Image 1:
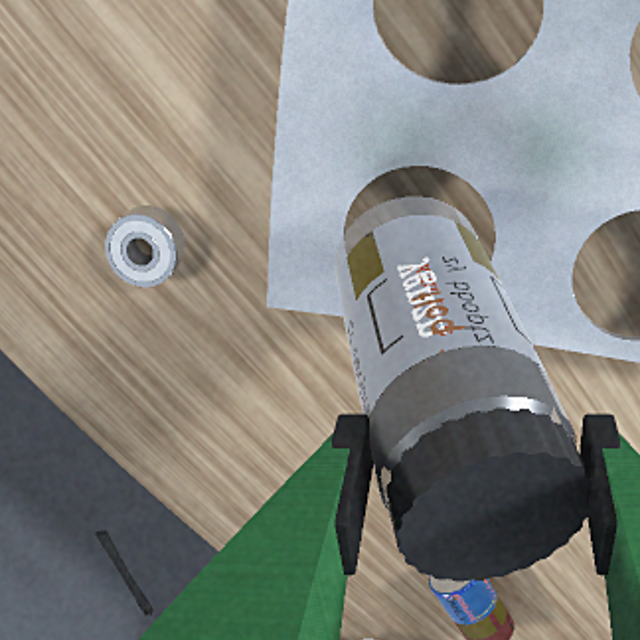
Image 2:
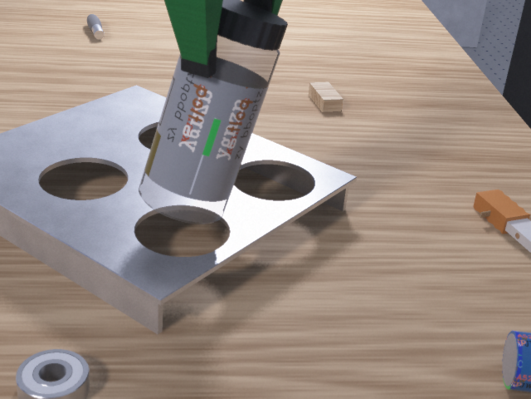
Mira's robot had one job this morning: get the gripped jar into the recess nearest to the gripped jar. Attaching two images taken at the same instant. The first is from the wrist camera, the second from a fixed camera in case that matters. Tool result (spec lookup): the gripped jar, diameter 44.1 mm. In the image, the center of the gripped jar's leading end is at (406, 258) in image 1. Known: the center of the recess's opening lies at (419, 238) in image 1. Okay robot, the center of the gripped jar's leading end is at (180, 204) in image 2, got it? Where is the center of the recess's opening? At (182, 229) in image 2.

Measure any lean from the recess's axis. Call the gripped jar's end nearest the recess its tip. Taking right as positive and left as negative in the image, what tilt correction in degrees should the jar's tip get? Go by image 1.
16°

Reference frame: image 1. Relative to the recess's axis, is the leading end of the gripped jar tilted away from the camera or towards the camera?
towards

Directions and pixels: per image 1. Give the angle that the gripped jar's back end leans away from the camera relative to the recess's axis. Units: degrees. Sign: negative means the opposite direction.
6

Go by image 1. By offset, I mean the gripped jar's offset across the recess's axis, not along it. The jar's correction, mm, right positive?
2.7 mm

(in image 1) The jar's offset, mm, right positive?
-2.7 mm
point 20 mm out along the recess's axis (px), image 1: (414, 262)
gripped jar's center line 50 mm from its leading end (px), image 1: (442, 361)
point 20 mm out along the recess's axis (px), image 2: (183, 196)
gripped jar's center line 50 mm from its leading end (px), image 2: (210, 112)
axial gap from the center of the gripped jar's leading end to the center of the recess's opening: 16.4 mm
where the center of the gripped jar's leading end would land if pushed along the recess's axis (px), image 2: (179, 232)
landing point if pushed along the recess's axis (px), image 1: (410, 238)

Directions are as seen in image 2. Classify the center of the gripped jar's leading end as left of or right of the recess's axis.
left

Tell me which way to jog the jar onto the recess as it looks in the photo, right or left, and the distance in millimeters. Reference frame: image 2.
Right, 1.5 millimeters
